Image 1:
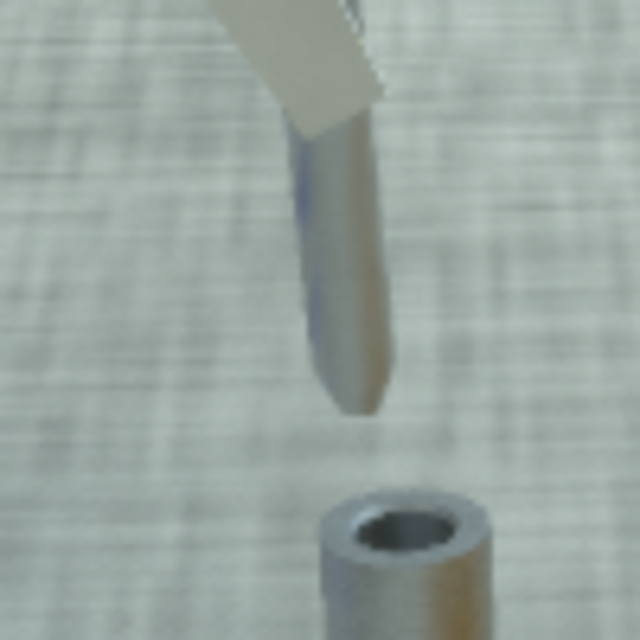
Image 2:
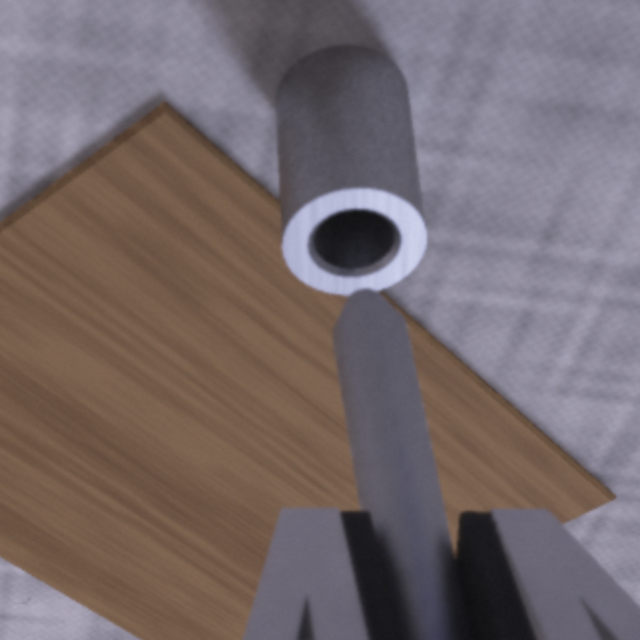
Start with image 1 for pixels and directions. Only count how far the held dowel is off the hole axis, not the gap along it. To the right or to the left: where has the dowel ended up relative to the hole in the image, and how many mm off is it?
To the left, 2.7 mm
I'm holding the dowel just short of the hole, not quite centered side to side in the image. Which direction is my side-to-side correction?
Rightward.
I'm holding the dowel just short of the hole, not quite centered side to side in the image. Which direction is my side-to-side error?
Leftward.
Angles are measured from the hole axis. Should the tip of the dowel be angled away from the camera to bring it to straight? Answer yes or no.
yes
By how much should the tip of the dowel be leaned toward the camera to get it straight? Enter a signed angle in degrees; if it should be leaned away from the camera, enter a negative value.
-3°
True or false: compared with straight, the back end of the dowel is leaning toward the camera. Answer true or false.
false
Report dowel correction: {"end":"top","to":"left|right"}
{"end":"top","to":"right"}
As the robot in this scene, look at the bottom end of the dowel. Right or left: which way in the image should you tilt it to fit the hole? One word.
left
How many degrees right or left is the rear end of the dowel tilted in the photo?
3° left.
